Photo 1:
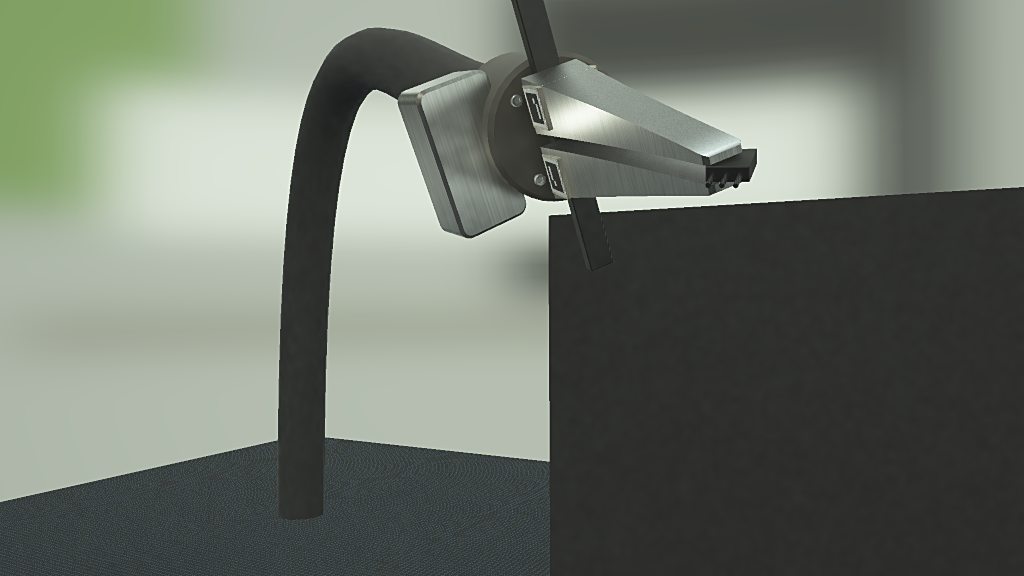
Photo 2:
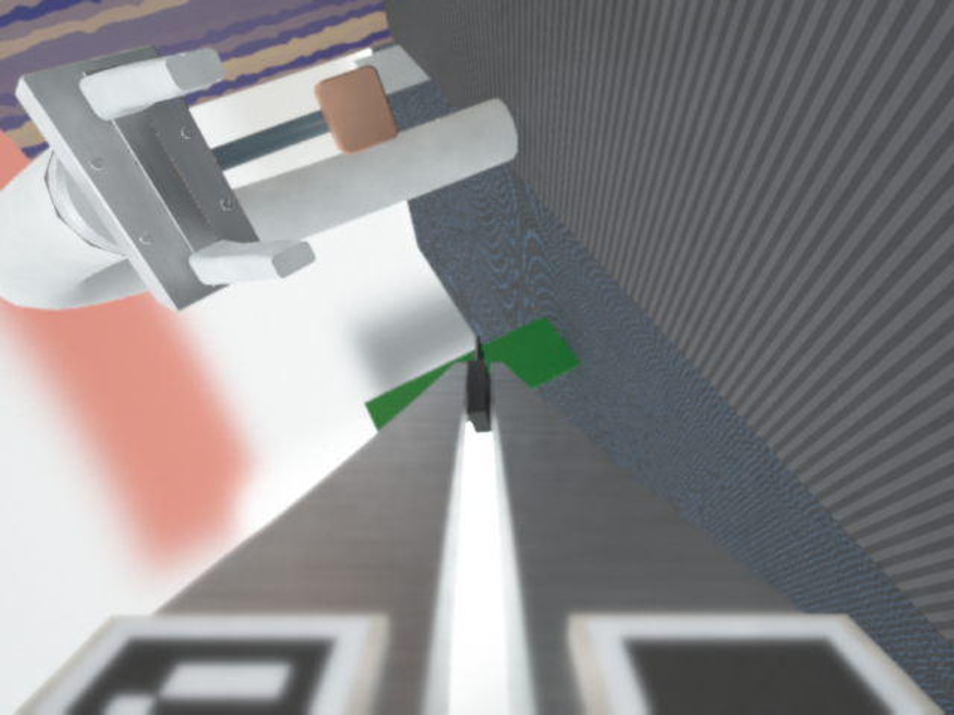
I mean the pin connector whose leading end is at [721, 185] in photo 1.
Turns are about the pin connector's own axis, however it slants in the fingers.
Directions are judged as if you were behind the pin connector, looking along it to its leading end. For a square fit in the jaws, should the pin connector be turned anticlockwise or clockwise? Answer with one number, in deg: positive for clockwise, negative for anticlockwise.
10
